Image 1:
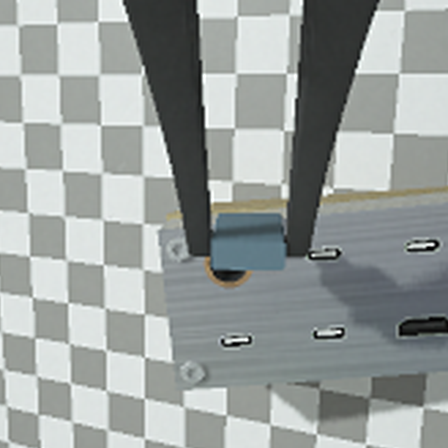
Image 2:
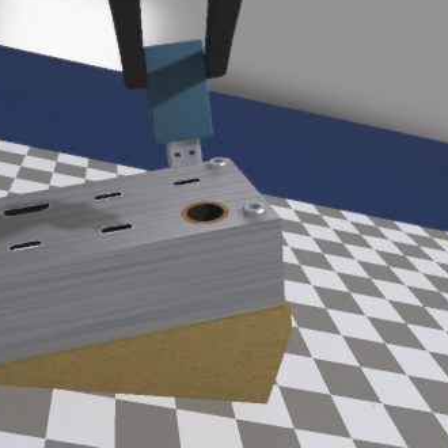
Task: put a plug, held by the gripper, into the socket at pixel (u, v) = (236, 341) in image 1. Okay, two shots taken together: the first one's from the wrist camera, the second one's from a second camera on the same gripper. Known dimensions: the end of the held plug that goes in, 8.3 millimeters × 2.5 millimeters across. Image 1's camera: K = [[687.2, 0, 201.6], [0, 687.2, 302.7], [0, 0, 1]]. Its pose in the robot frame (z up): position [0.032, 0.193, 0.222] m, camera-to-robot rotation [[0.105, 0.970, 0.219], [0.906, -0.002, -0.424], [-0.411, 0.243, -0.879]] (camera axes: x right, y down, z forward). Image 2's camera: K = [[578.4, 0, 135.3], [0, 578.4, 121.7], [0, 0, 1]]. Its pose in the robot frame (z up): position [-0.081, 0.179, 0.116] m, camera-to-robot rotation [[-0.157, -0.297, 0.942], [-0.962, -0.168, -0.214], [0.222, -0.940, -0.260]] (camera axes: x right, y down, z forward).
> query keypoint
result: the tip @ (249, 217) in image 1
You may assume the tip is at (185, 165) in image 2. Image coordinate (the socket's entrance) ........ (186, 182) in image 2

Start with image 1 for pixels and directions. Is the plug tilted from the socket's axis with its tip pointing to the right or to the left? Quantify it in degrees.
0.3° left
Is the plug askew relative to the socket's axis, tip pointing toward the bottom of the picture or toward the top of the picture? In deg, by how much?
8.0° up
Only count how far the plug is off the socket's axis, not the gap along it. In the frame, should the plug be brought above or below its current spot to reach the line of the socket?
Below
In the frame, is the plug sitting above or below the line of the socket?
Above
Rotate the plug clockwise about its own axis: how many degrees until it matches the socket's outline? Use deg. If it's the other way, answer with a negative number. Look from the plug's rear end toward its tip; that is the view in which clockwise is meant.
-5.6
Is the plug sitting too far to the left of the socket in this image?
No
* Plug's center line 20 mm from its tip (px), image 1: (248, 241)
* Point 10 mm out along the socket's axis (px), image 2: (183, 153)
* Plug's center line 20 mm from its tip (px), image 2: (176, 86)
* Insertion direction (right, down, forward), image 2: [0.12, 0.94, 0.32]
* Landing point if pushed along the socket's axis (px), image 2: (193, 241)
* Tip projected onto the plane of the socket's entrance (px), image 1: (250, 208)
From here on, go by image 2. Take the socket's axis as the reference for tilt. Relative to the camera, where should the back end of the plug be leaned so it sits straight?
Toward the camera
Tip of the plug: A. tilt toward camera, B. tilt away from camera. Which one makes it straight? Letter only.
B
